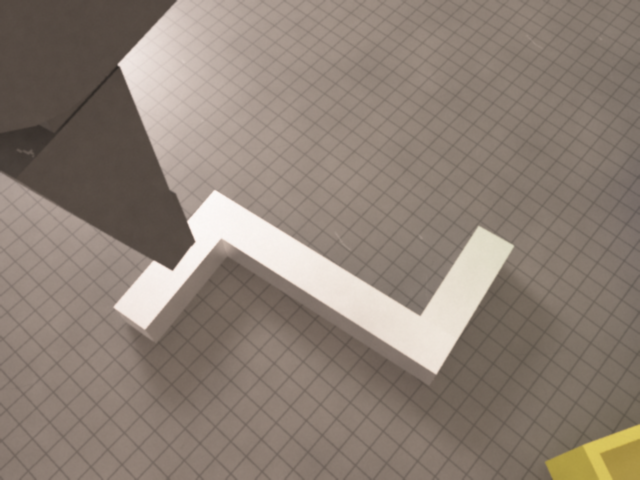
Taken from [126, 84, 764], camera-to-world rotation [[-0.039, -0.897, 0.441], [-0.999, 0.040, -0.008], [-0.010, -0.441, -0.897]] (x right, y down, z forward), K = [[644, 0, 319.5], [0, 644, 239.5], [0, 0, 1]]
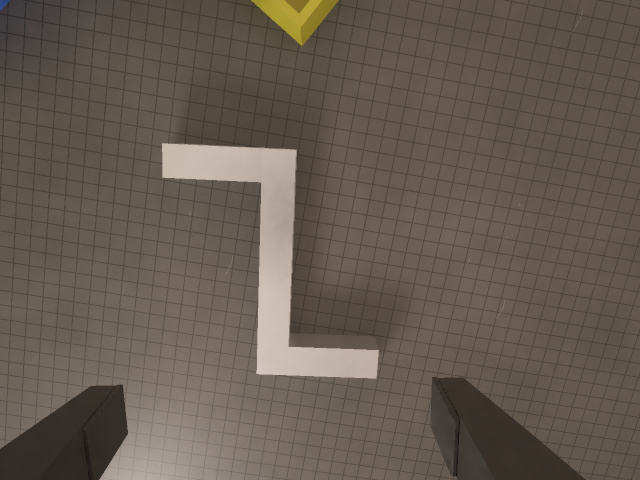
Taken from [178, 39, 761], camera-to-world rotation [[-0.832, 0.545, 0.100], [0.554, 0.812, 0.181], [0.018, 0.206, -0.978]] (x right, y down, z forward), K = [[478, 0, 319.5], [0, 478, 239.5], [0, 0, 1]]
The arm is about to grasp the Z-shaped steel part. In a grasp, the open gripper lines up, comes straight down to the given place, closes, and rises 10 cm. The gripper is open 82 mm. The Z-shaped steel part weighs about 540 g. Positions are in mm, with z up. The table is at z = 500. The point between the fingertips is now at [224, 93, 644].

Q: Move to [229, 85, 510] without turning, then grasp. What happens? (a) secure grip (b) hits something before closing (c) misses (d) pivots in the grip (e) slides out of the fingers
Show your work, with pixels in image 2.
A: Open fingertips: [204, 267] and [356, 264]
Their height above the table: 10 mm
Way in: clear.
The fingers overlap it by 8 mm from their tips.
Width at the pads: 17 mm
Once gripped, the pads press on it head-on.
Weight: about 540 g
Center of mass: [276, 263], 1 mm horizontally from the middle of where it's gripped
The pads can hold that.
Answer: a

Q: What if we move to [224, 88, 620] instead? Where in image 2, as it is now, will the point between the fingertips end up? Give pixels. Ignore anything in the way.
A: [276, 354]

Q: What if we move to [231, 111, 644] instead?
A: [294, 468]

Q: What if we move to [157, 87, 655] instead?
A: [500, 264]

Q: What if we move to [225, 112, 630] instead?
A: [315, 429]

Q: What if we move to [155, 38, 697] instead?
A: [454, 33]

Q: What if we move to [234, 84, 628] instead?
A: [238, 372]
